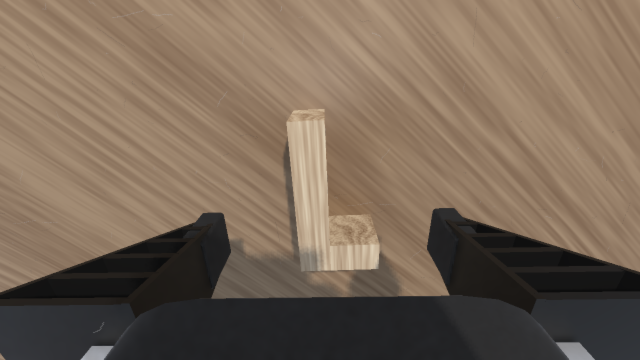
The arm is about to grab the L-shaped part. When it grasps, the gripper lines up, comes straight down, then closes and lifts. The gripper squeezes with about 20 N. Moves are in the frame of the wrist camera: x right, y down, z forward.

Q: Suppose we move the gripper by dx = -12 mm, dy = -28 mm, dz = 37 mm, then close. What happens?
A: It's held firmly, and lifts cleanly.

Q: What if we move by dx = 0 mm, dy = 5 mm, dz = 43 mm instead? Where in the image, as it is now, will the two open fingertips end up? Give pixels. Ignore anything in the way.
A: (254, 226) and (397, 223)

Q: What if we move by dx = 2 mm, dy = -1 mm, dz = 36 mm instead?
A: (255, 217) and (404, 214)

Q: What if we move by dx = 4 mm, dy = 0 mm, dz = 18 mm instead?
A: (250, 225) and (421, 222)

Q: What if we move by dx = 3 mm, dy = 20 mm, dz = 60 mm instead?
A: (267, 245) and (394, 243)
